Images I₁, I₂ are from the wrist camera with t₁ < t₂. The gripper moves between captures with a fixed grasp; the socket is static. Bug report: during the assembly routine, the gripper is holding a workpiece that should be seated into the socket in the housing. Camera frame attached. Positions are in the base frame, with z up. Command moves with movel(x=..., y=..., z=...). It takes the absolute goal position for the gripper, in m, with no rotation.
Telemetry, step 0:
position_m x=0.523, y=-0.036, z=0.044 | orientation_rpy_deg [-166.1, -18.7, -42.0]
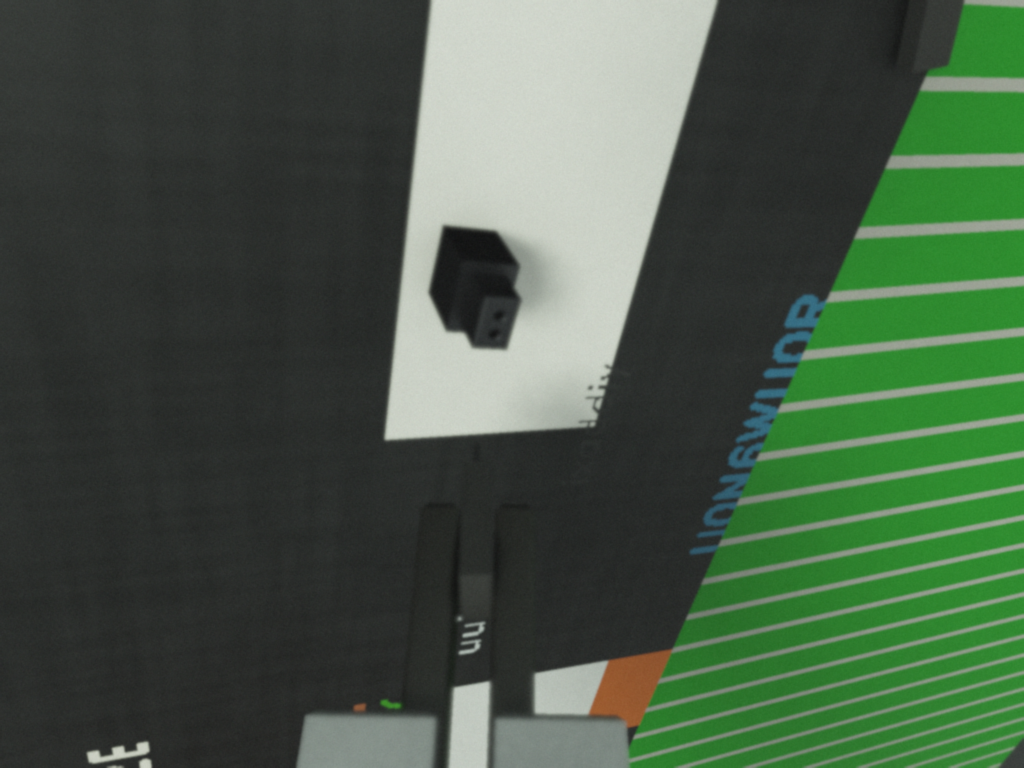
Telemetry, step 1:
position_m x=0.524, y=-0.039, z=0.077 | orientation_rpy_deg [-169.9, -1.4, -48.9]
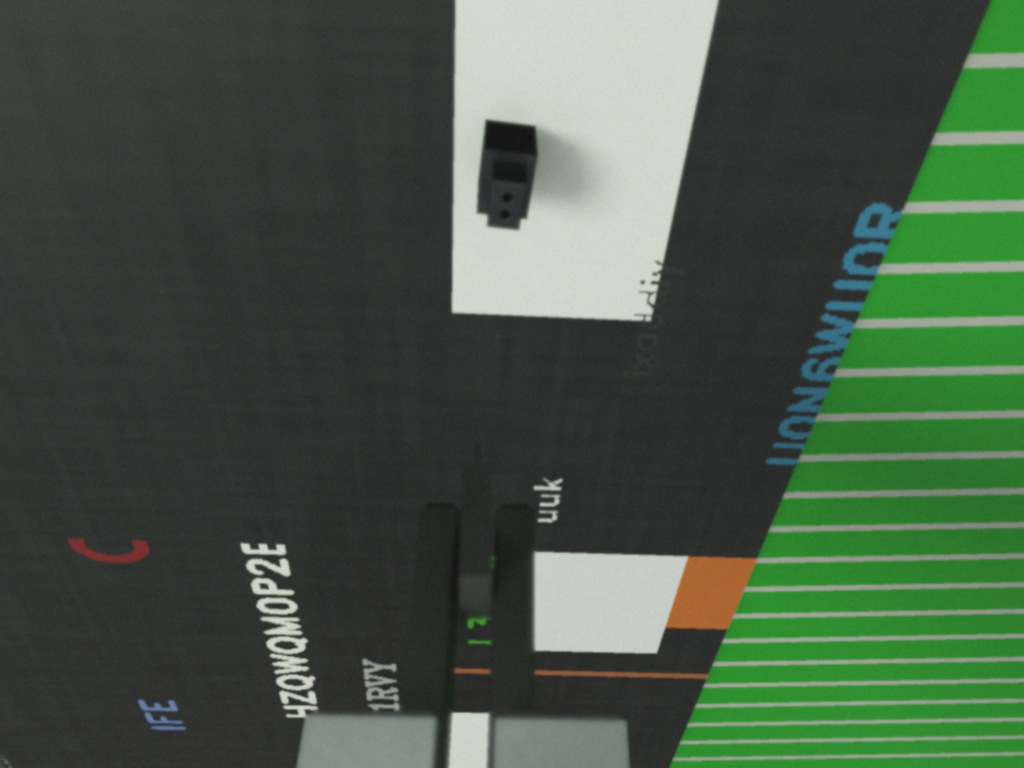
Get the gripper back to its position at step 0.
movel(x=0.523, y=-0.036, z=0.044)
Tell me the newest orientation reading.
[-169.9, -1.4, -48.9]
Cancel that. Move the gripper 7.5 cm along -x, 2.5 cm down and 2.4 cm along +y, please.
movel(x=0.449, y=-0.015, z=0.052)
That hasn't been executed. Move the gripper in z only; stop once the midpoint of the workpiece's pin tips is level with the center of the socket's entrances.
movel(x=0.524, y=-0.039, z=0.040)
